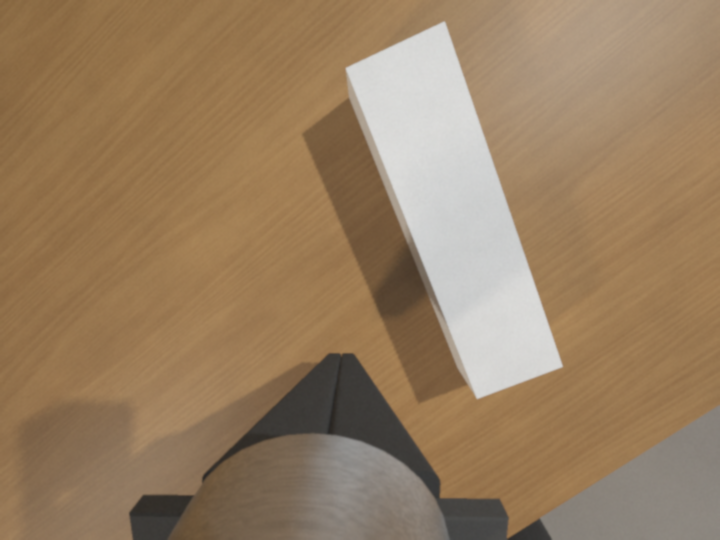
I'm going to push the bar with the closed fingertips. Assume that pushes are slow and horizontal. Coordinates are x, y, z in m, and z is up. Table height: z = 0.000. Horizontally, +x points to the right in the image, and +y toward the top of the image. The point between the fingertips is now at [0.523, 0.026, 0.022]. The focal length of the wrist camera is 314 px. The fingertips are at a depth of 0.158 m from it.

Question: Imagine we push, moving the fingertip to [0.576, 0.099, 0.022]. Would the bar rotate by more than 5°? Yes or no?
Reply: No

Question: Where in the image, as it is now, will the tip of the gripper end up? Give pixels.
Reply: [453, 221]
